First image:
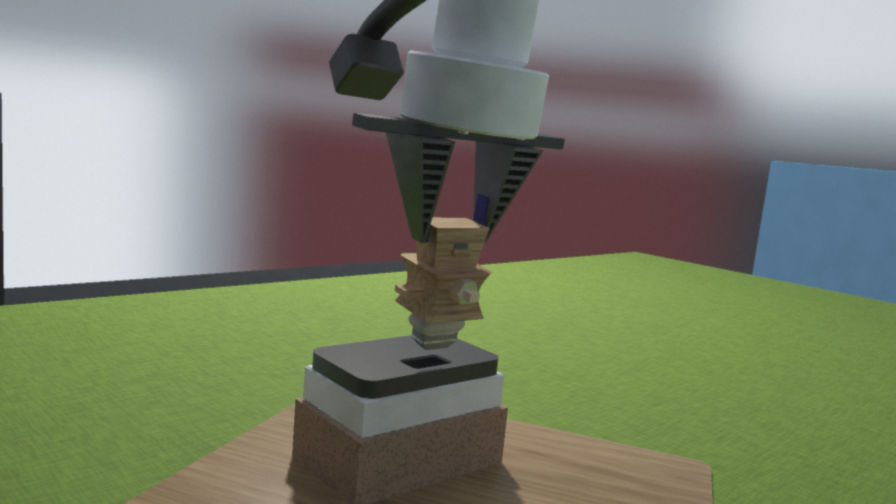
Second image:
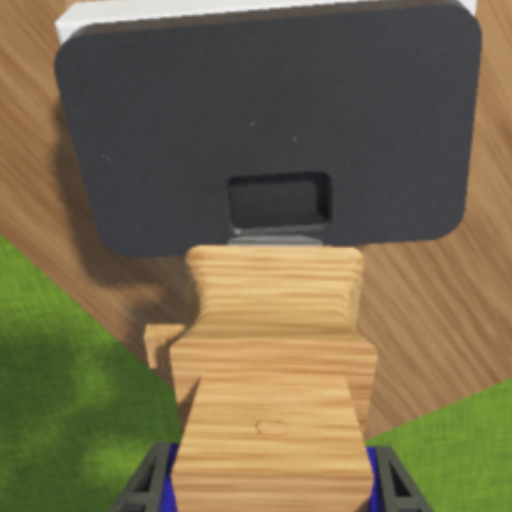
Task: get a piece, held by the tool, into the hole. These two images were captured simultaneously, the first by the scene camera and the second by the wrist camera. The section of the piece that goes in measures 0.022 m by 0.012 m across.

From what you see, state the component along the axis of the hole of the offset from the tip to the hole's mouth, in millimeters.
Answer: 10.4 mm
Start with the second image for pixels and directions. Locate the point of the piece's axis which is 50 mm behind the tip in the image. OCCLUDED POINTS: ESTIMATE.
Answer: (272, 421)
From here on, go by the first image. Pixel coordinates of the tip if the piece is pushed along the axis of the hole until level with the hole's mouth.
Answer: (431, 365)
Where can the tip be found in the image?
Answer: (432, 346)
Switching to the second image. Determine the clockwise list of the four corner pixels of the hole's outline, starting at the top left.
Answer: (225, 180), (327, 173), (329, 225), (232, 231)
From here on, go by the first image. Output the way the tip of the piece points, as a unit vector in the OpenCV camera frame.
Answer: [-0.16, 0.95, 0.25]
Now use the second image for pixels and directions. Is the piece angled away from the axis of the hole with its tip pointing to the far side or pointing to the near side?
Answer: near side
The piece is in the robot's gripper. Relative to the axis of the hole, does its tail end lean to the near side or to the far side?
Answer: far side
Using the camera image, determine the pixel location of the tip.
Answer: (274, 247)
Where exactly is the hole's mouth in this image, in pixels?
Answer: (278, 203)
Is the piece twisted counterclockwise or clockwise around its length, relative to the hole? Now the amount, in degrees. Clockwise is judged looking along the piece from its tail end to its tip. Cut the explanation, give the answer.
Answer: clockwise, 5°
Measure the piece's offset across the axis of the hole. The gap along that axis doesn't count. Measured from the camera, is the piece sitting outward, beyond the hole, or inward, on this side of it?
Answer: Outward
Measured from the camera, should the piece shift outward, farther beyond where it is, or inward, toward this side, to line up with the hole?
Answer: Inward
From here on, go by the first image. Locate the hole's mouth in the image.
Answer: (426, 361)
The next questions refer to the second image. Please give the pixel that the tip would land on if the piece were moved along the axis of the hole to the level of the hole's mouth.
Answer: (274, 225)
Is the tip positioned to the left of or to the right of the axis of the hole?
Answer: left
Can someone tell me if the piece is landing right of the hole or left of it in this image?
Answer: It's landing left of it.
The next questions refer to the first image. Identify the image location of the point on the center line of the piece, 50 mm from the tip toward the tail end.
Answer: (447, 255)
